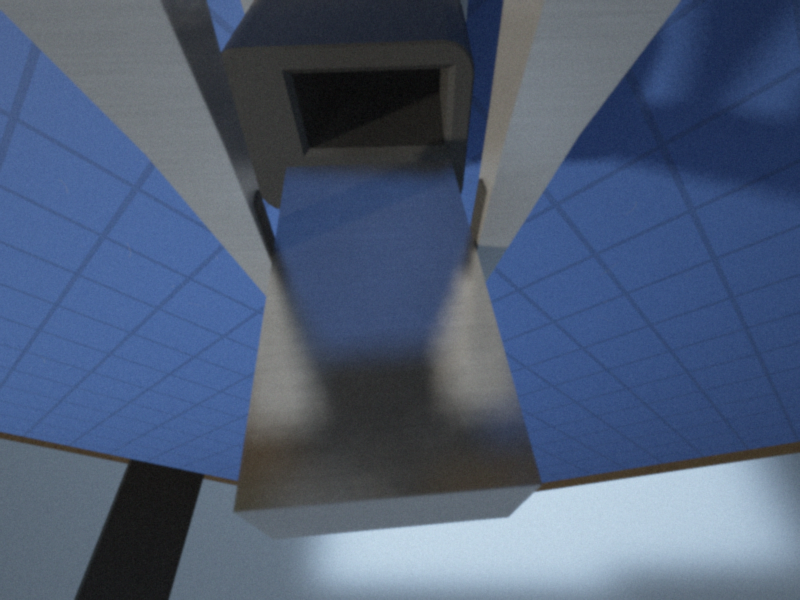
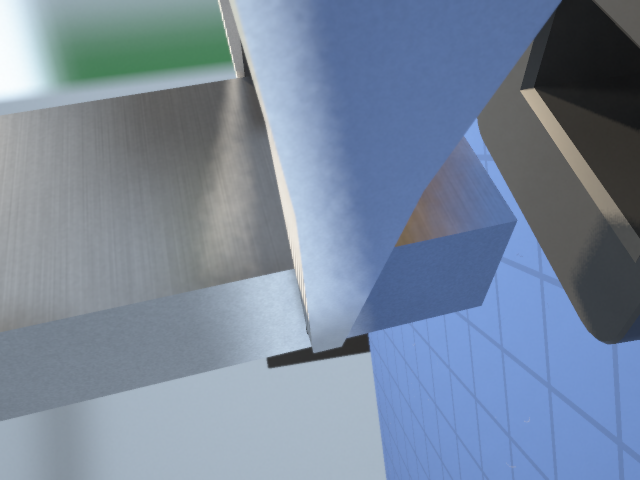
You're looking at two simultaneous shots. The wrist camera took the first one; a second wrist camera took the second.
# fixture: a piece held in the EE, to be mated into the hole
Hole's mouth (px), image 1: (372, 115)
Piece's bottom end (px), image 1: (371, 198)
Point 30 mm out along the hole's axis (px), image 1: (366, 171)
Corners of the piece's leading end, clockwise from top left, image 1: (286, 167), (450, 159), (443, 225), (302, 232)
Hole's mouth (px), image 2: (593, 104)
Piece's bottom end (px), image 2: (444, 173)
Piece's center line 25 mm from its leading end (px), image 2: (322, 197)
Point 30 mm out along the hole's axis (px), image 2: (435, 125)
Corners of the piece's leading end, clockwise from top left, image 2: (410, 50), (518, 220), (482, 305), (397, 142)
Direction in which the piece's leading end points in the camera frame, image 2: [0.97, -0.20, 0.16]
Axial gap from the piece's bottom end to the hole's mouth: 27 mm
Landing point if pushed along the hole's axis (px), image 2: (572, 155)
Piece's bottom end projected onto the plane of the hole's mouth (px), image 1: (375, 149)
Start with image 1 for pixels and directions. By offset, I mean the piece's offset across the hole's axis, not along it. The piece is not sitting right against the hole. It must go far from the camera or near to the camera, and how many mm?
Near to the camera, by 12 mm.
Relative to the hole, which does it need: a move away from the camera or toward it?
toward
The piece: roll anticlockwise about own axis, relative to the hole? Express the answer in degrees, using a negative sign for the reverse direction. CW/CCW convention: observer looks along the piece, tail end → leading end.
-2
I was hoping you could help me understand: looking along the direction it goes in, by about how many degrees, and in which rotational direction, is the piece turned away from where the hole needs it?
2° clockwise
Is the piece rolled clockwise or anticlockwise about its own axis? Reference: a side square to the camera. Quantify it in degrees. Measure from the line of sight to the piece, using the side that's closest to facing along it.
0 degrees
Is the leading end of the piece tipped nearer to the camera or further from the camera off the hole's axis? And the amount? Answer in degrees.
3 degrees further
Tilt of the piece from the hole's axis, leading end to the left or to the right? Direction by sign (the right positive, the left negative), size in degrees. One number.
-5
